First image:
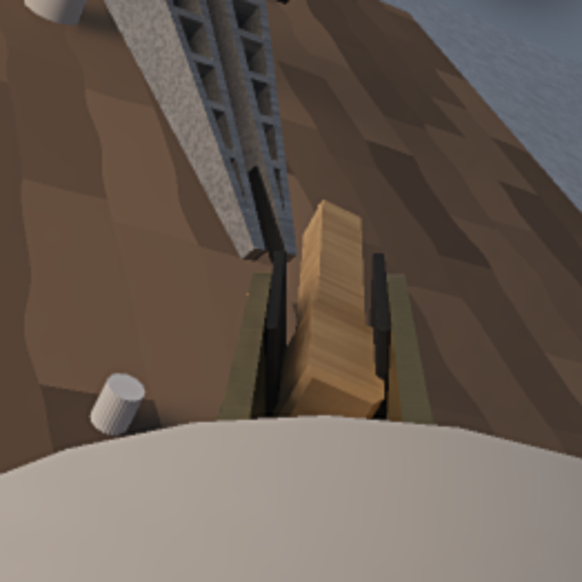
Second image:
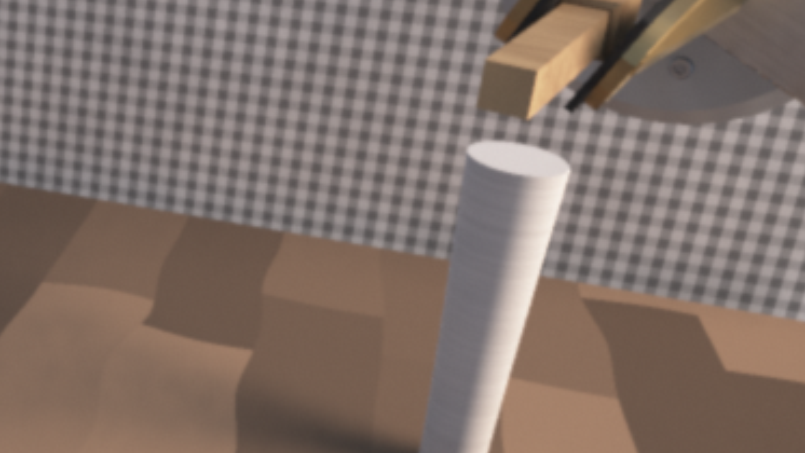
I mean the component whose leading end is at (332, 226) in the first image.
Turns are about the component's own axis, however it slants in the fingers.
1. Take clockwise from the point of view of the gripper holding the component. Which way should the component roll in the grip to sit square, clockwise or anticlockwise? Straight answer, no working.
anticlockwise
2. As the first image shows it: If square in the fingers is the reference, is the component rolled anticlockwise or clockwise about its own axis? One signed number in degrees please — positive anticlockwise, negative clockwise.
-26
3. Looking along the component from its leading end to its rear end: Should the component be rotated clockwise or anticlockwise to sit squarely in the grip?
clockwise
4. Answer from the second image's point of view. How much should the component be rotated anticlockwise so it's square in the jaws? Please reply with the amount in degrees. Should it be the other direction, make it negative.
-26
